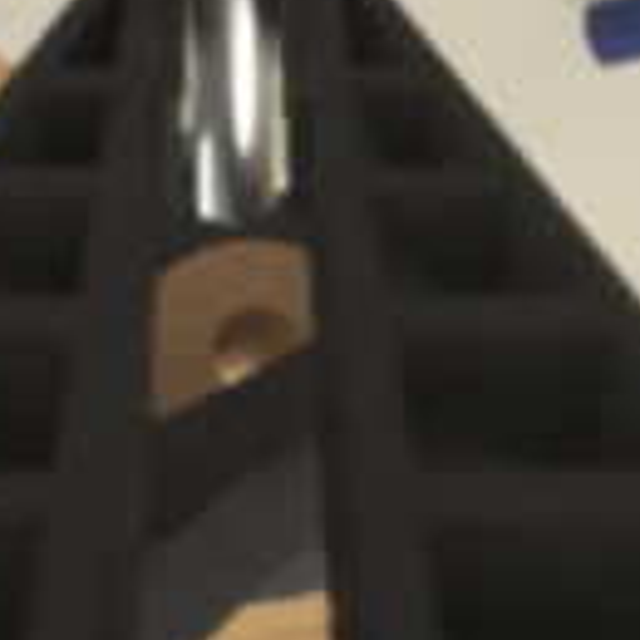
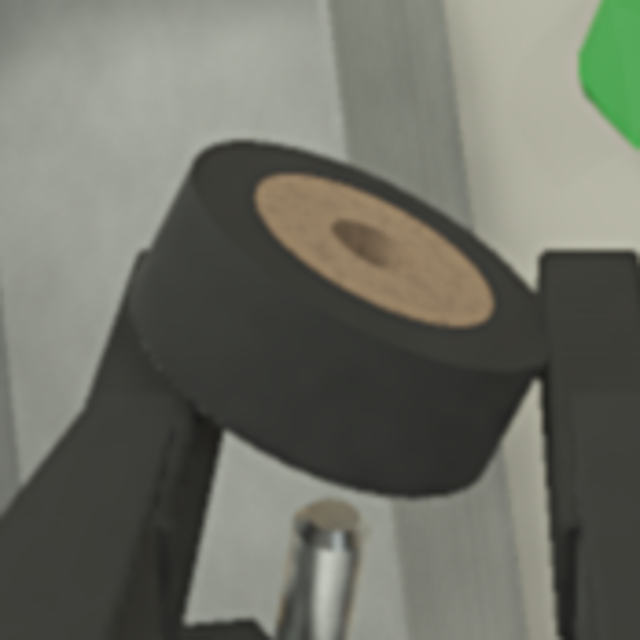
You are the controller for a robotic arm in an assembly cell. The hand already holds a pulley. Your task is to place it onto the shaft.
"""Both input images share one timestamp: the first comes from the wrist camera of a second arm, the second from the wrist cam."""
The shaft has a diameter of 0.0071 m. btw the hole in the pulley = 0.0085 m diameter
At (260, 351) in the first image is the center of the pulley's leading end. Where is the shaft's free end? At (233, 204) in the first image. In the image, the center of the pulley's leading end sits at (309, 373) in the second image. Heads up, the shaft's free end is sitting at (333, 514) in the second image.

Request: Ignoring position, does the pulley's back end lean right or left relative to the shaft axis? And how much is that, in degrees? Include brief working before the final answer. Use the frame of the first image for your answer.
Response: Leading end at (260, 351)
10 mm back along its center line: (247, 400)
If it were straight, that would be at (259, 428)
The difference has a component of 12.2 px left
At about 10.83 px/mm, that's 12.2 / 10.83 = 1.1 mm
Its back end leans asin(1.1 / 10) = 6° that way, so its leading end points right
Final answer: 6 deg left
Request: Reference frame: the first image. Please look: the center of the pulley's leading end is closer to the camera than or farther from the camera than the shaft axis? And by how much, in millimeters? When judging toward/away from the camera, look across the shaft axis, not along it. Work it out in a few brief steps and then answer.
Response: The first image: leading end at (260, 351), shaft at (233, 204)
The second image: leading end at (309, 373), shaft at (333, 514)
Let g be the gap along the axis, d the offset away from the first image's camera, and s the offset to the right in the first image
s ≈ 2.4 mm
In the first image it looks 12.8 mm out along the axis: 0.75 g - 0.66 d + 0.01 s = 12.8
In the second image it looks 11.1 mm out along the axis: 0.81 g + 0.38 d + 0.45 s = 11.1
Solving: g = 14.0 mm, d = -3.5 mm
Final answer: 3.5 mm closer
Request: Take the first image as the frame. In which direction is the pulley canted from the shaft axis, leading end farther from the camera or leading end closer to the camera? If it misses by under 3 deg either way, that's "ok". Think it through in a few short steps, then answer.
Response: Leading end at (260, 351)
10 mm back along its center line: (247, 400)
If it were straight, that would be at (259, 428)
The difference has a component of 24.9 px farther from the camera
At about 8.5 px/mm, that's 24.9 / 8.5 = 2.9 mm
Its back end leans asin(2.9 / 10) = 17° that way, so its leading end points closer to the camera
Final answer: closer
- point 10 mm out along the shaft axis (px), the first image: (233, 290)
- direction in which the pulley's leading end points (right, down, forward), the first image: [0.11, -0.64, -0.76]
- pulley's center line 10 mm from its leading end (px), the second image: (359, 276)
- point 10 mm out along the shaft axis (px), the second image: (350, 417)
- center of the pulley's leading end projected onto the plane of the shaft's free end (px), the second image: (286, 510)
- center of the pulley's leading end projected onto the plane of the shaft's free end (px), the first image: (261, 233)
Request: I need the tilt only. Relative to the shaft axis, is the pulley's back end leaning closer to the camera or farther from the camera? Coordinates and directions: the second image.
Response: farther
